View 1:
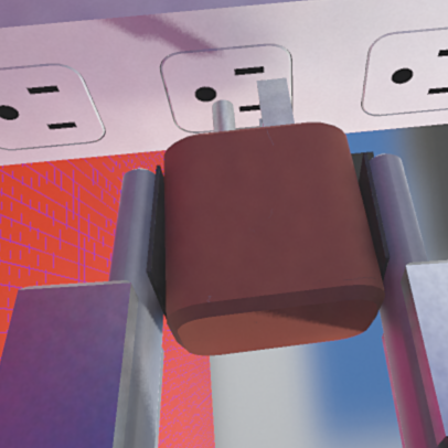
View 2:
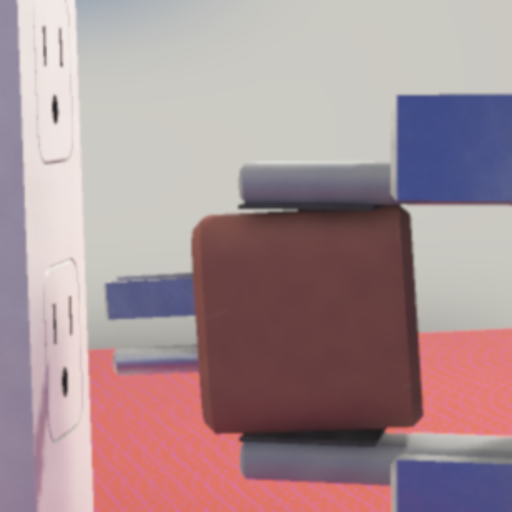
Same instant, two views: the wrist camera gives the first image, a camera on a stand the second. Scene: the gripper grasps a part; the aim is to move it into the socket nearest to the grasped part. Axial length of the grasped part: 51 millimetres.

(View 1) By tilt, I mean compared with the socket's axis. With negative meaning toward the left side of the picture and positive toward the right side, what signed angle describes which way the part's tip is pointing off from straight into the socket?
-2°

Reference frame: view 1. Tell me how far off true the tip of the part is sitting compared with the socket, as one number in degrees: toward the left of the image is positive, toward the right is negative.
2°

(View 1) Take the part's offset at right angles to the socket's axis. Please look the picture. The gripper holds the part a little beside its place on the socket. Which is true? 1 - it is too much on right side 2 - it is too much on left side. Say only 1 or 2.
1

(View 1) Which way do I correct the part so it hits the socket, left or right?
left

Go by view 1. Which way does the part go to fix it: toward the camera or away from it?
Away from the camera, 6.8 mm.

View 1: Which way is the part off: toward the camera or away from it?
Toward the camera, 6.8 mm.

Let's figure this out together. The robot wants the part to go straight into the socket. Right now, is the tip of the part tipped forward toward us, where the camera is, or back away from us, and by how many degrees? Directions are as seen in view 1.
Forward toward us, 3 degrees.

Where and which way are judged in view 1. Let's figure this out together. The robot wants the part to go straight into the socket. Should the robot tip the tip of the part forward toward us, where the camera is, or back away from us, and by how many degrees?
Back away from us, 3 degrees.

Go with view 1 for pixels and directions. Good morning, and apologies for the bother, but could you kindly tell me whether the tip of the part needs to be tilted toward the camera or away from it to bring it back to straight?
Away
